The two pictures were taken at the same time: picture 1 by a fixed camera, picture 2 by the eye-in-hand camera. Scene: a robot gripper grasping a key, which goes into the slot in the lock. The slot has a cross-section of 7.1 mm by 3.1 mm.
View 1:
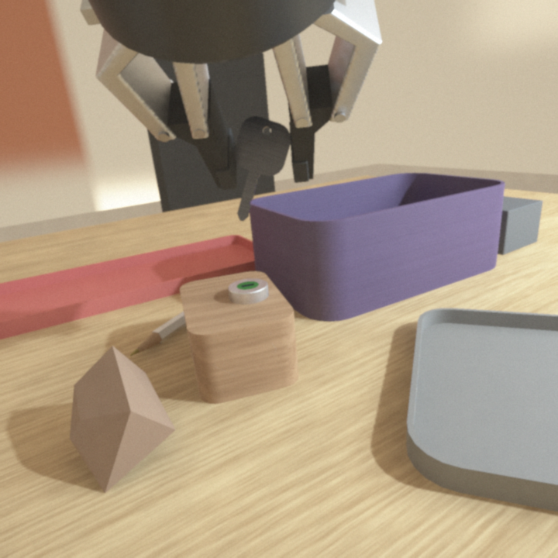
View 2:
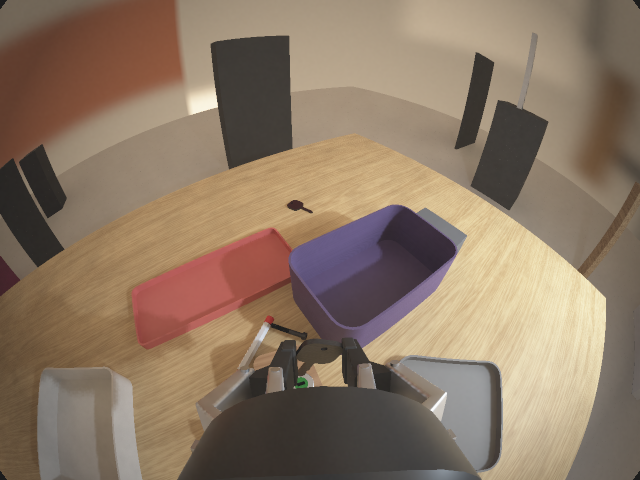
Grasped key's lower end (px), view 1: (241, 220)
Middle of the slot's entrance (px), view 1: (247, 285)
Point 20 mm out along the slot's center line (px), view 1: (243, 250)
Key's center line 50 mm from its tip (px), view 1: (269, 123)
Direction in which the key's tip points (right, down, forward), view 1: [-0.30, 0.93, 0.23]
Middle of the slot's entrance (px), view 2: (301, 383)
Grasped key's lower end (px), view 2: (299, 374)
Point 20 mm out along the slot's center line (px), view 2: (299, 378)
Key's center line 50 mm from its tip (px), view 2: (326, 343)
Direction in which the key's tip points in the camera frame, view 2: [-0.37, 0.76, 0.53]
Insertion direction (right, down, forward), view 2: [-0.01, 0.72, 0.70]
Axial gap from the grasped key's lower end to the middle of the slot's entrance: 37 mm
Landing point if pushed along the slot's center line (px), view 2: (302, 384)
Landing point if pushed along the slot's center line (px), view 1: (249, 286)

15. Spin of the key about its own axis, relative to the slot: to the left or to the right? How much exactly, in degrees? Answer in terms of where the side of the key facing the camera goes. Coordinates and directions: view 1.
Unclear from this view: somewhere between 42.0° left and 7.0° left. A closer look or another angle would help.

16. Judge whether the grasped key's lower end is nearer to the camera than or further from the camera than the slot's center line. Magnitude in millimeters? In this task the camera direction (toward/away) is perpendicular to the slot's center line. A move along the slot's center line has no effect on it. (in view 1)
Nearer, 1 mm

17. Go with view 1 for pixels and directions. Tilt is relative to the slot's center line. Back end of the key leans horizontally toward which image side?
Right

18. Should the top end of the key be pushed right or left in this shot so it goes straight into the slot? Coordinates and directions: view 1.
Left.

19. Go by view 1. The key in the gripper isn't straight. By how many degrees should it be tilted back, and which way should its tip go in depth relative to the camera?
4.7°, tip away from the camera

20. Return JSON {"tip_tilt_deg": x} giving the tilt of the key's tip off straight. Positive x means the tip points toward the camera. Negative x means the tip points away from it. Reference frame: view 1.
{"tip_tilt_deg": 4.7}
